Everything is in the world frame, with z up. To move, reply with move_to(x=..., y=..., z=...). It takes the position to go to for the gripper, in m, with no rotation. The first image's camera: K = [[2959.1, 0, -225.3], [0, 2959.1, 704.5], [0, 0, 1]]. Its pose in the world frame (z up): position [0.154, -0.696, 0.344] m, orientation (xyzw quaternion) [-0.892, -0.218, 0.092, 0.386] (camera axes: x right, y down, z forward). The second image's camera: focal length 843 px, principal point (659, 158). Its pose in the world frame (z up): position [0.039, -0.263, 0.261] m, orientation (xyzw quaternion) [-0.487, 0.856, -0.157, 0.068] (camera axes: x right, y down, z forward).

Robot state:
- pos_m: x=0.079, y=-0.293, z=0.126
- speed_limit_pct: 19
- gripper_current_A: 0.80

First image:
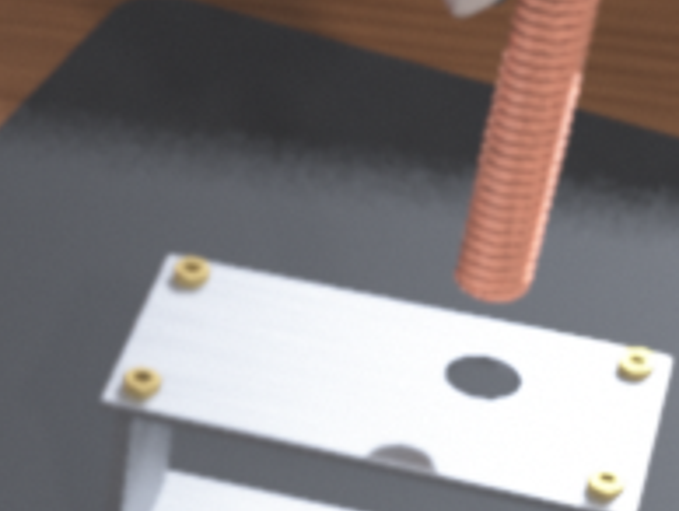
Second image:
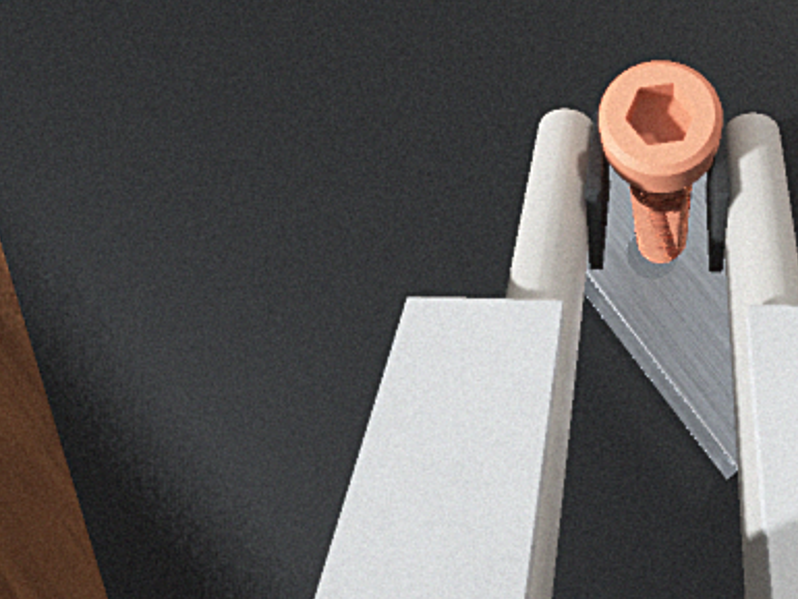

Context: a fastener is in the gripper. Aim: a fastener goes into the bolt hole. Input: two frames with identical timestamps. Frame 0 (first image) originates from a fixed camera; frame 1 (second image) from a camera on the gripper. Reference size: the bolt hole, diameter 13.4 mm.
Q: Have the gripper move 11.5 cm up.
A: move_to(x=0.079, y=-0.293, z=0.241)
